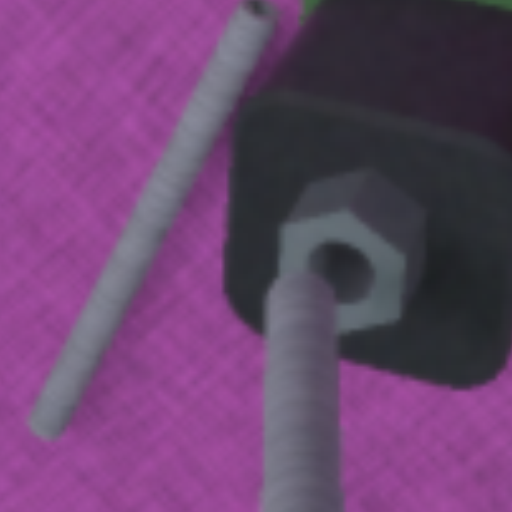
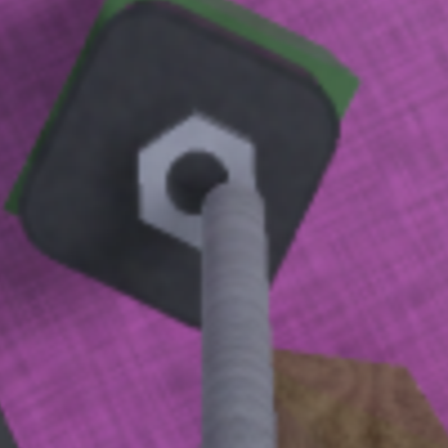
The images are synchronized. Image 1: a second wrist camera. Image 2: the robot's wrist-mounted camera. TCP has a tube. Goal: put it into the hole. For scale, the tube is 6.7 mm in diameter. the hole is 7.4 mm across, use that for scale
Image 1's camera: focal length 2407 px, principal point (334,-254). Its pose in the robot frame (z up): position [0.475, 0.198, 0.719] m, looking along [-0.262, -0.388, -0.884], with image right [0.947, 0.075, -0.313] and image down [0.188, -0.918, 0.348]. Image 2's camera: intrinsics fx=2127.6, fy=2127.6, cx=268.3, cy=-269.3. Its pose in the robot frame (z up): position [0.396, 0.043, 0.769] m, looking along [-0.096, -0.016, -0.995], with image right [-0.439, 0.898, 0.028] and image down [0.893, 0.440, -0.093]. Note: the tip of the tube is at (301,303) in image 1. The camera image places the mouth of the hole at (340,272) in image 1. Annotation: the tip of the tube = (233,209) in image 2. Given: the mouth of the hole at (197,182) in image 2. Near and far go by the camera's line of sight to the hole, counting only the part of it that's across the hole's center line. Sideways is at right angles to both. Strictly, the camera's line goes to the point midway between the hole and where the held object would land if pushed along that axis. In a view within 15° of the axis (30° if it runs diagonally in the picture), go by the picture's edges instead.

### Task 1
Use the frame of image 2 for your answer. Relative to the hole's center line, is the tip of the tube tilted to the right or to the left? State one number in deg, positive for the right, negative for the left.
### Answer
0
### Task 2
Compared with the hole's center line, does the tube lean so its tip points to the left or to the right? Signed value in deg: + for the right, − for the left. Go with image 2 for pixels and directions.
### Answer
0
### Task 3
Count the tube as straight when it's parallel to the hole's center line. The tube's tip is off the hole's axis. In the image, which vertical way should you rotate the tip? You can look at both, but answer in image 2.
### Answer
Down
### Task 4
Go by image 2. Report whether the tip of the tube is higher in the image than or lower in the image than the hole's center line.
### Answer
Lower
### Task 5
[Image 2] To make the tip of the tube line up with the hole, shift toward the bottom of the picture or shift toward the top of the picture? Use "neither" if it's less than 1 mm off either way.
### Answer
Up
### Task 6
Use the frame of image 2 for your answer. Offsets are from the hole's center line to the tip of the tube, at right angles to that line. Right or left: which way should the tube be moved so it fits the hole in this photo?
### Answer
left
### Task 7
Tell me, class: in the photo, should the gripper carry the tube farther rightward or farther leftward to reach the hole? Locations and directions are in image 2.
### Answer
It should carry it farther leftward.
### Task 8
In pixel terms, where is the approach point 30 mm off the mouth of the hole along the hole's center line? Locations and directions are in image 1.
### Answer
(237,453)
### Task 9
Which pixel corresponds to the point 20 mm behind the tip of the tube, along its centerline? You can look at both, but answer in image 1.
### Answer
(302,409)
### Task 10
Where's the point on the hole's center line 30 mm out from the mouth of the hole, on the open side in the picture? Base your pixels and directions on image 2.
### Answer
(195,218)
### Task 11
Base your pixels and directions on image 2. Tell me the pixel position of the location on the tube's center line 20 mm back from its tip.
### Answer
(235,306)
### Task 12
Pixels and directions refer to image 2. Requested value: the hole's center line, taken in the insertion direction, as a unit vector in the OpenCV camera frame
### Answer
[-0.03, 0.09, 1.00]
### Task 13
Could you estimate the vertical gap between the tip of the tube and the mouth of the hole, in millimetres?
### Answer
12.0
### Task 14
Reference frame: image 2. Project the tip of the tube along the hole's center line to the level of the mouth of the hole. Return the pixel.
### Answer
(231,196)
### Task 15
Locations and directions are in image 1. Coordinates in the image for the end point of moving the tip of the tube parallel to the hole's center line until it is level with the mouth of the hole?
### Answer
(340,237)
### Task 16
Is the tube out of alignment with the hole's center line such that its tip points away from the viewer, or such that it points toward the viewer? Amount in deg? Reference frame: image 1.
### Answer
15° away
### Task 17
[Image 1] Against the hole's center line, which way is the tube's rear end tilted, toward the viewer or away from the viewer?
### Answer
Toward
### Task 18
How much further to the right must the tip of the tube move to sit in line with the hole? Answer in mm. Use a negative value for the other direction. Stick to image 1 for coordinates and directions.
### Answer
1.8
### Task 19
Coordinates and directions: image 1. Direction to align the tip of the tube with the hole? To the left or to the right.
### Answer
Right
